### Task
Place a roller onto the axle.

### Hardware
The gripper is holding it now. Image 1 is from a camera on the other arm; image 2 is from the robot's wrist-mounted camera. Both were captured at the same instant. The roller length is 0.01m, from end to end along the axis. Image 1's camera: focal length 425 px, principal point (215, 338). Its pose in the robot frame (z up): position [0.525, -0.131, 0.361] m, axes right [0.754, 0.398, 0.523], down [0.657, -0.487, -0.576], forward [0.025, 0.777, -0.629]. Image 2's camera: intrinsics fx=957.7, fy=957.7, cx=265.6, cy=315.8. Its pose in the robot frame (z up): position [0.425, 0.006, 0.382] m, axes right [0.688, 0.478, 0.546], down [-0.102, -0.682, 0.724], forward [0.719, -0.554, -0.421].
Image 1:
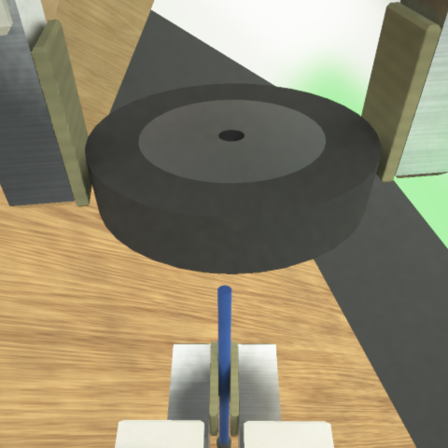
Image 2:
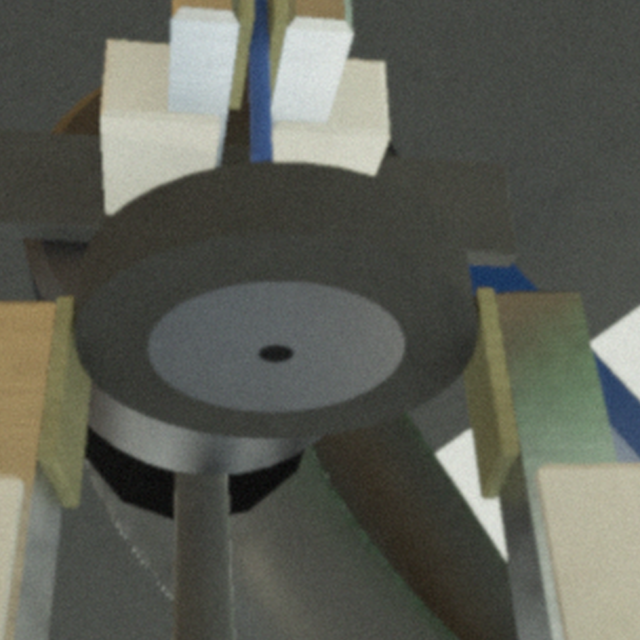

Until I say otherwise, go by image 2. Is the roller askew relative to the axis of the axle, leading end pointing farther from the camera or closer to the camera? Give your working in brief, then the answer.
If it were straight, the roller would be seen about 52° from end-on
It's seen about 56° from end-on
Its tail end leans 56 - 52 = 4° farther from the camera, so its leading end points closer to the camera
=> Closer
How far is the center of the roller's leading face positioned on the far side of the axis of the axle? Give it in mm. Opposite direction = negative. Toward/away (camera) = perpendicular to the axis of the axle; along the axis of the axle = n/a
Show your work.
Image 2: leading end at (274, 284), axle at (262, 159)
Image 1: leading end at (230, 191), axle at (224, 289)
Let g be the gap along the axis, d the offset away from image 2's camera, and s the offset to the right in image 2
s ≈ 1.1 mm
In image 2 it looks 15.4 mm out along the axis: 0.7 g + 0.71 d = 15.4
In image 1 it looks 17.7 mm out along the axis: 0.78 g - 0.62 d + 0.09 s = 17.7
Solving: g = 22.3 mm, d = -0.3 mm
=> -0.3
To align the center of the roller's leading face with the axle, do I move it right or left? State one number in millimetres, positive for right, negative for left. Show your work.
Leading end at (274, 284), axle at (262, 159)
Gap along the axis ≈ 22.3 mm
Pushed straight on, it lands at (270, 157)
Its miss has a component of 7.9 px right
Scale that way ≈ 7.22 px/mm
Offset = 7.9 / 7.22 = 1.1 mm
=> -1.1
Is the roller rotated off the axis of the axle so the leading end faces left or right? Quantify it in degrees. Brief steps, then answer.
Leading end at (274, 284)
10 mm back along its center line: (276, 353)
If it were straight, that would be at (277, 350)
The difference has a component of 1.1 px left
At about 8.42 px/mm, that's 1.1 / 8.42 = 0.1 mm
Its tail end leans asin(0.1 / 10) = 1° that way, so its leading end points right
=> 1° right
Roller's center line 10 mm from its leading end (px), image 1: (231, 135)
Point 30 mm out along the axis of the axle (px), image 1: (225, 149)
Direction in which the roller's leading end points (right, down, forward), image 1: [0.02, 0.66, 0.75]
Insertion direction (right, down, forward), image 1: [0.01, 0.70, 0.71]
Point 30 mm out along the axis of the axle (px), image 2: (267, 336)
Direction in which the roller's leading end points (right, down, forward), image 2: [-0.01, -0.84, 0.54]
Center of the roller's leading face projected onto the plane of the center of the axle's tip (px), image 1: (229, 288)
